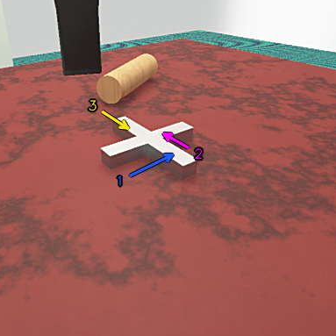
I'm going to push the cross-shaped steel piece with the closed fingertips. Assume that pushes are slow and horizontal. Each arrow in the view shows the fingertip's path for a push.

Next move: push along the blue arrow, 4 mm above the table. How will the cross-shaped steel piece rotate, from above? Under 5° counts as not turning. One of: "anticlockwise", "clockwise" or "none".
anticlockwise
